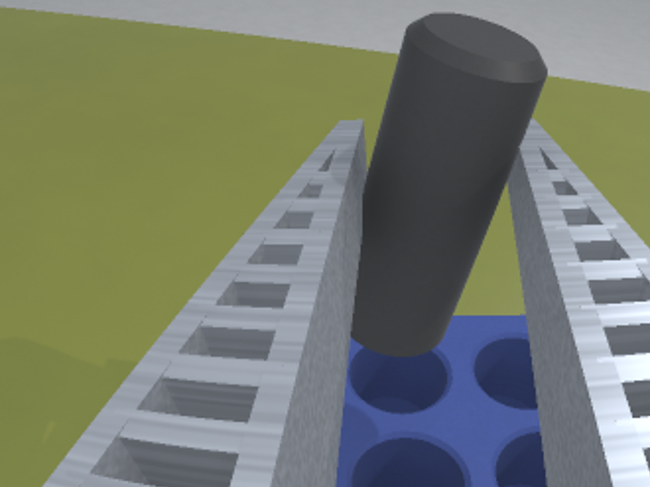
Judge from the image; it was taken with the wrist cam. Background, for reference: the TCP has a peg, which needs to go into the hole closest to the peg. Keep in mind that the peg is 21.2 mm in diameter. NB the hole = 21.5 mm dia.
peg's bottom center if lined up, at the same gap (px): (408, 300)
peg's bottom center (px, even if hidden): (388, 320)
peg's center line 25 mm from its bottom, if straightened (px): (401, 214)
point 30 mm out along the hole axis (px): (412, 269)
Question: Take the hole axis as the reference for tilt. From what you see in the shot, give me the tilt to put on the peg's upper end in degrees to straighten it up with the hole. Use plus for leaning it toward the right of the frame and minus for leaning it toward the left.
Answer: -8°
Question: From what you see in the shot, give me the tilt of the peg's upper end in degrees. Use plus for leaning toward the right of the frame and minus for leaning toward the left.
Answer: 8°
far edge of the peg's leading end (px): (393, 290)
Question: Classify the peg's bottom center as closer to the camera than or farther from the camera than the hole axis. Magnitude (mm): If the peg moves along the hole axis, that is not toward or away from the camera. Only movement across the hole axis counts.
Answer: 6 mm closer
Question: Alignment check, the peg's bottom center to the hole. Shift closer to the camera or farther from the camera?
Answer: farther
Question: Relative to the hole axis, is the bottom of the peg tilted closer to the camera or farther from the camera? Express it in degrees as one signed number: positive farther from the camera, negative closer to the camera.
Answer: -1
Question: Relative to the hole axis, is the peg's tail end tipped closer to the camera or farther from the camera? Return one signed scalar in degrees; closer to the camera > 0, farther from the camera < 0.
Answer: -1
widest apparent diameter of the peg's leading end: 92 px
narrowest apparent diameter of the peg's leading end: 63 px
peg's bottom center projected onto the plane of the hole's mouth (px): (381, 391)
